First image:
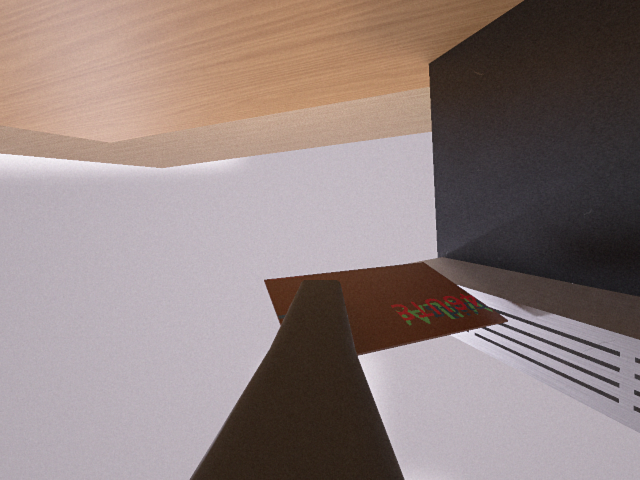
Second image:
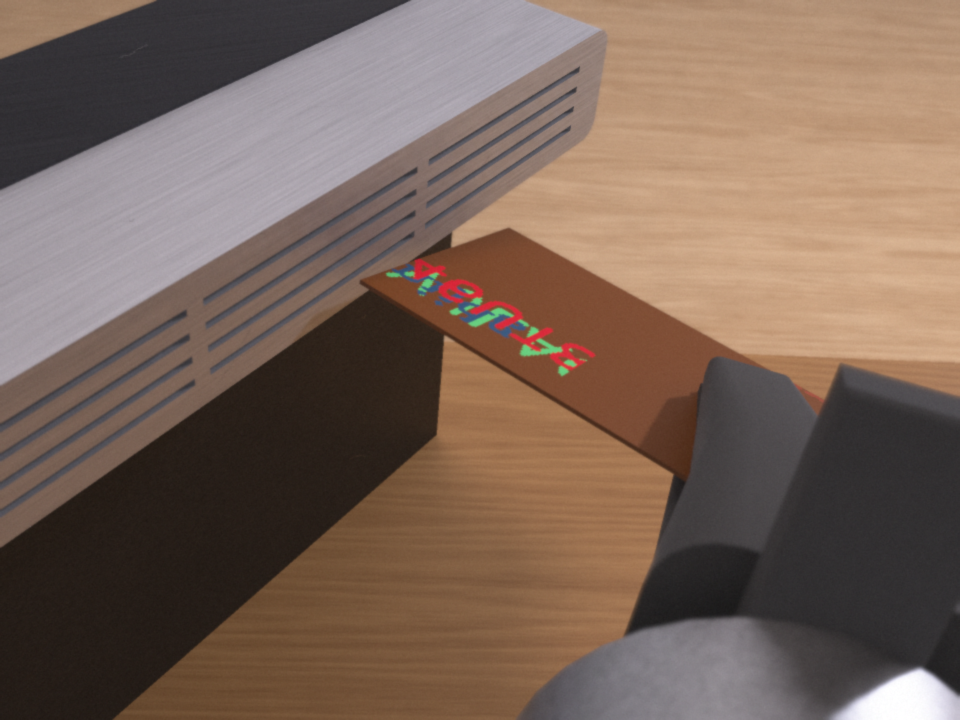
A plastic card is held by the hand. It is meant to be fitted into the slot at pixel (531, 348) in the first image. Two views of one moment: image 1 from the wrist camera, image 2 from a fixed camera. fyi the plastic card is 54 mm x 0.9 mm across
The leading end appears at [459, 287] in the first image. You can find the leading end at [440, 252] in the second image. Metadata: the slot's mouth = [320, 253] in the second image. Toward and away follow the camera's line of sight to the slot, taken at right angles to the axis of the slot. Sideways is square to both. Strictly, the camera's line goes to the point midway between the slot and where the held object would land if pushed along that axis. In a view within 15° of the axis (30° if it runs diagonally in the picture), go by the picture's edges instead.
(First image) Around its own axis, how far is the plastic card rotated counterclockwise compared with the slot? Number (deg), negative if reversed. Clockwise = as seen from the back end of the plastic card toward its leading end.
-16

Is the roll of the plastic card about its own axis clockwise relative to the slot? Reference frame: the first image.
yes

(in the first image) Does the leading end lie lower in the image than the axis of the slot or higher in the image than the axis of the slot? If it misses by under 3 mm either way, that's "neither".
higher

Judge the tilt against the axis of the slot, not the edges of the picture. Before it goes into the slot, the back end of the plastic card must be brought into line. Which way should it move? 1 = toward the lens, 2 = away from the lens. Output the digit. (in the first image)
2

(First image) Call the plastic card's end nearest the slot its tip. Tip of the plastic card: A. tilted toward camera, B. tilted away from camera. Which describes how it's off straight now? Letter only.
B

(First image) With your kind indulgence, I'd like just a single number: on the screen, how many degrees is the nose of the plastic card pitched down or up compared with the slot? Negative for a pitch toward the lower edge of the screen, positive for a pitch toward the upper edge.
-3°

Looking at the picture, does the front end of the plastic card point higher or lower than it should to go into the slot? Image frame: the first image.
lower

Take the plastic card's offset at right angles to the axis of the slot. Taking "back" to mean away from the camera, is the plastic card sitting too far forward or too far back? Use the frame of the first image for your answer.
too far back
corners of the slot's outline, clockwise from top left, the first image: [475, 322], [616, 381], [615, 386], [475, 325]
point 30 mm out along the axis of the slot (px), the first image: [470, 370]
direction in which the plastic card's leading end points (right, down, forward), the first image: [0.93, -0.06, 0.37]
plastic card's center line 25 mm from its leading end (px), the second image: [539, 309]
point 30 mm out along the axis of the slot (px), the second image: [455, 324]
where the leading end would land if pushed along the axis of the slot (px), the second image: [430, 247]
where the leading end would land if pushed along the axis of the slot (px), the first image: [463, 286]

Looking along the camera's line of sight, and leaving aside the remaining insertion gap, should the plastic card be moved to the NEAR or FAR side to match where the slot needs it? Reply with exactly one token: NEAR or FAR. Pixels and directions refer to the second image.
NEAR

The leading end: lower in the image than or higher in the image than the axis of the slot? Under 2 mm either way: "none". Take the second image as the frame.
higher
